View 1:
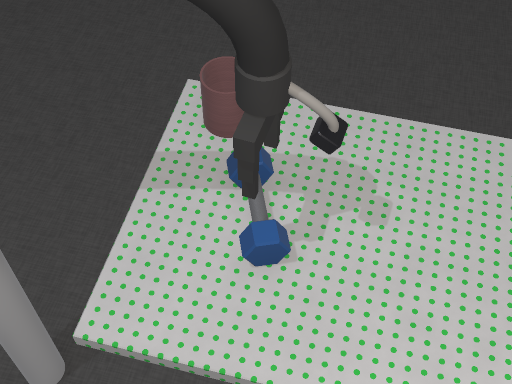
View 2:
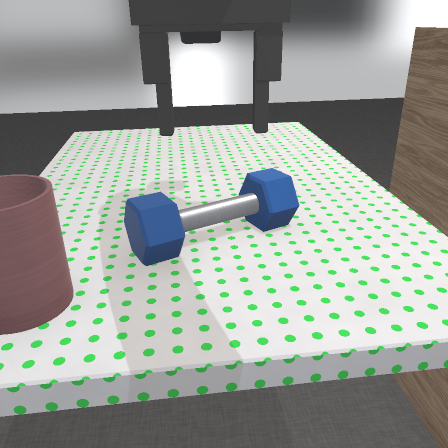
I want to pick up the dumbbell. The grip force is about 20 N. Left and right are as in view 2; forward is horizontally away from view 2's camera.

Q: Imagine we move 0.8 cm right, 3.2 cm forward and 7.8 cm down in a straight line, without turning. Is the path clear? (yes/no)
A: no
